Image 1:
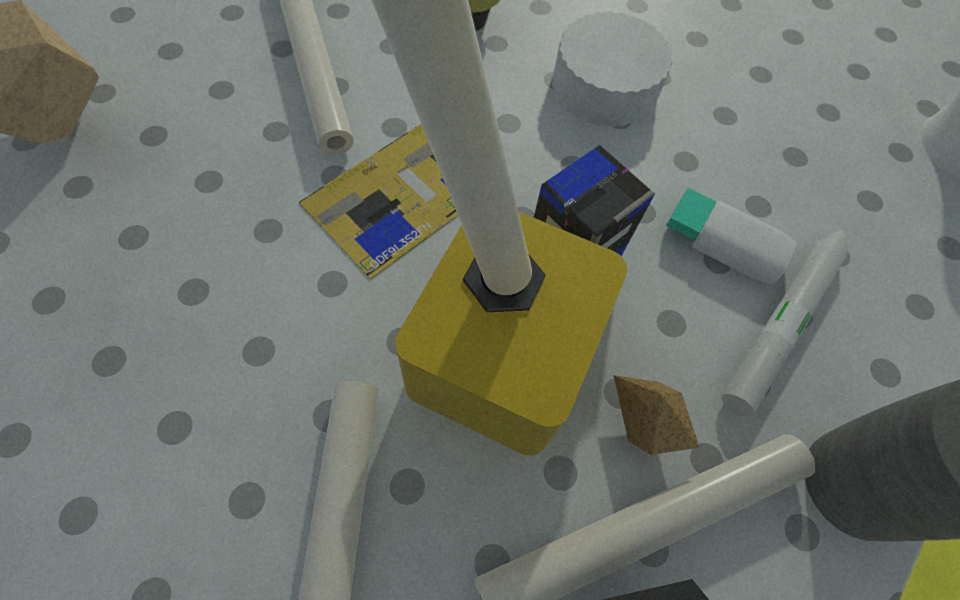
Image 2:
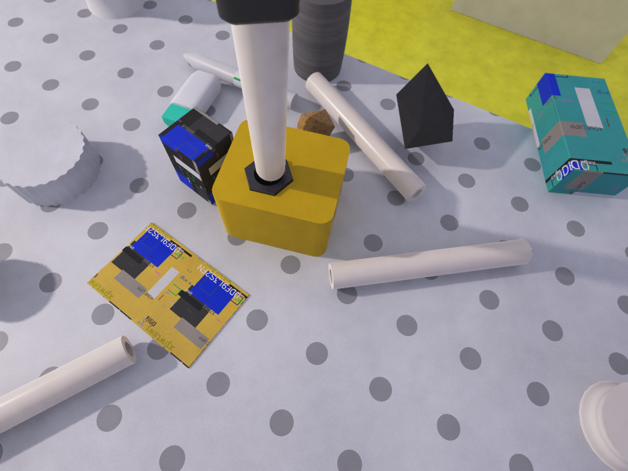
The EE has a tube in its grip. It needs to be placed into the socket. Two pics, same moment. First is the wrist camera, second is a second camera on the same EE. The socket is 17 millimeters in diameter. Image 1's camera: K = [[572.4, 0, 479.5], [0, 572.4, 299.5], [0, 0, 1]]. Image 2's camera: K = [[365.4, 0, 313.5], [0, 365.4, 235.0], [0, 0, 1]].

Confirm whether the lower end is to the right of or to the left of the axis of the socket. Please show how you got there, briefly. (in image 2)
Lower end at (270, 167), socket at (268, 173)
Gap along the axis ≈ 4.9 mm
Pushed straight in, it lands at (270, 172)
Its miss has a component of 2.4 px right
Scale that way ≈ 1.73 px/mm
Offset = 2.4 / 1.73 = 1.4 mm
=> right
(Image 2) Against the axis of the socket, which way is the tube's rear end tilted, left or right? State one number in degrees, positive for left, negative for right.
0
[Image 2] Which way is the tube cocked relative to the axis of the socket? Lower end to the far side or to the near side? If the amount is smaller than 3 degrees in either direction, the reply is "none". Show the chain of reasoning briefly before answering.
If it were straight, the tube would be seen about 37° from end-on
It's seen about 22° from end-on
Its rear end leans 37 - 22 = 15° to the near side, so its lower end points to the far side
=> far side
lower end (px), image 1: (507, 273)
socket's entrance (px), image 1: (504, 276)
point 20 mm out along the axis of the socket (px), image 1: (510, 246)
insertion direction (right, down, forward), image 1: [-0.05, 0.44, 0.90]
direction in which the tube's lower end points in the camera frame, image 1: [0.20, 0.44, 0.88]
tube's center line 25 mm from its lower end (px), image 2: (269, 147)
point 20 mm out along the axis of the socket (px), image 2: (266, 151)
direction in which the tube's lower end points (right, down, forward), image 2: [-0.09, 0.21, 0.97]
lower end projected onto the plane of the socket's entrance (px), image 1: (506, 279)
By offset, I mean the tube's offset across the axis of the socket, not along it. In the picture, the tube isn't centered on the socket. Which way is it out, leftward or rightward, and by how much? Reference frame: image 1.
Rightward, 0.9 mm
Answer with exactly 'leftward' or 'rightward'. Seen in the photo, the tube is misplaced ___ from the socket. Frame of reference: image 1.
rightward
